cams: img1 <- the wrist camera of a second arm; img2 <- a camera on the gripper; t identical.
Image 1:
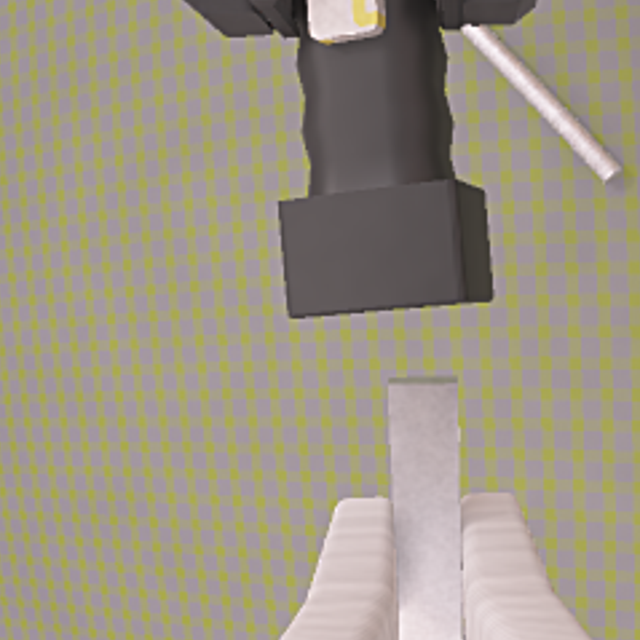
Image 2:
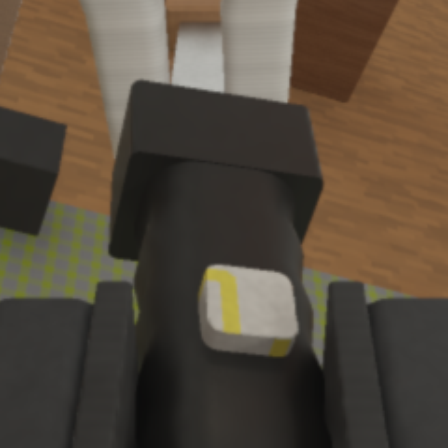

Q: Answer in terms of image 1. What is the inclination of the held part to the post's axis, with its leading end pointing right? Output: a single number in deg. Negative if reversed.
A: 3
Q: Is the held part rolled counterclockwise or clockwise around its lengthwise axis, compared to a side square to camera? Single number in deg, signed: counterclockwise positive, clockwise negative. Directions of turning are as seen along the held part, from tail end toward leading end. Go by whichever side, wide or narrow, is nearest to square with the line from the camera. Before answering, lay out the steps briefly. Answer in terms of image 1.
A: Across its leading end, its midline runs from [309, 317] to [482, 302]
Square to the camera, that would run from [303, 318] to [484, 302]
So it's rolled about 17° clockwise
=> -17
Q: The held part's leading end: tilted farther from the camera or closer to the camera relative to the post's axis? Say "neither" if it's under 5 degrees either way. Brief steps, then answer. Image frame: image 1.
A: If it were straight, the held part would be seen about 77° from end-on
It's seen about 90° from end-on
Its tail end leans 90 - 77 = 13° farther from the camera, so its leading end points closer to the camera
=> closer
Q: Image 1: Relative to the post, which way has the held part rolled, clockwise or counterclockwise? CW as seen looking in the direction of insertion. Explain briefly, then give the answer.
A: Across its leading end, its midline runs from [309, 317] to [482, 302]
Matched to the post, that would run from [304, 318] to [484, 302]
So it's rolled about 13° clockwise
=> clockwise
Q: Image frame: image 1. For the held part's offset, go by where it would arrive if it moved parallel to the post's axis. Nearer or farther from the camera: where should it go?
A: farther
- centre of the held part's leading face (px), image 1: [393, 309]
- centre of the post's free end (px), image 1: [422, 380]
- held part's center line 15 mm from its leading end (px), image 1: [379, 143]
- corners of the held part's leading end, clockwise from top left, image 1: [284, 319], [466, 303], [496, 301], [332, 315]
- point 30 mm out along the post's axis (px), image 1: [412, 72]
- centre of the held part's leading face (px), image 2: [208, 143]
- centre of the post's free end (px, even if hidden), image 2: [192, 183]
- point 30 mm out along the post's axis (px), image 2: [178, 363]
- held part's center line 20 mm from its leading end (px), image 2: [220, 305]
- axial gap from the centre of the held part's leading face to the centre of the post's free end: 9.3 mm
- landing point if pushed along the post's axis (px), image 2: [210, 103]
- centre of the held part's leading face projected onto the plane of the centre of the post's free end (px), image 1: [397, 408]
